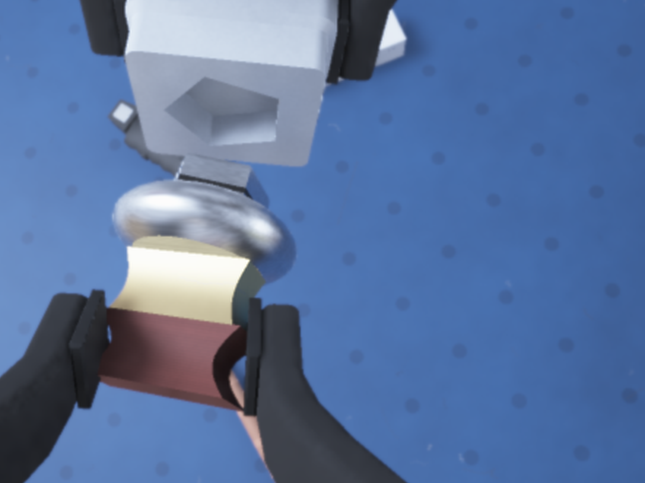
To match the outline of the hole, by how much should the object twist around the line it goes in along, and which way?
Clockwise, 20°.

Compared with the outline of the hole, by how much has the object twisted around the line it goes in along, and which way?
Anticlockwise, 20°.

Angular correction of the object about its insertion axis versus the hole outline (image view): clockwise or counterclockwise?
clockwise

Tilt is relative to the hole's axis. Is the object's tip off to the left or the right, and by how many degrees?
The right, 8°

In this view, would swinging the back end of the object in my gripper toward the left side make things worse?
Yes

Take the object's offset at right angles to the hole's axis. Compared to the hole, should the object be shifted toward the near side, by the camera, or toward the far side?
Toward the near side, 5 mm.

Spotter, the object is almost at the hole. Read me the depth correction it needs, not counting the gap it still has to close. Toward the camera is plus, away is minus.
+5 mm
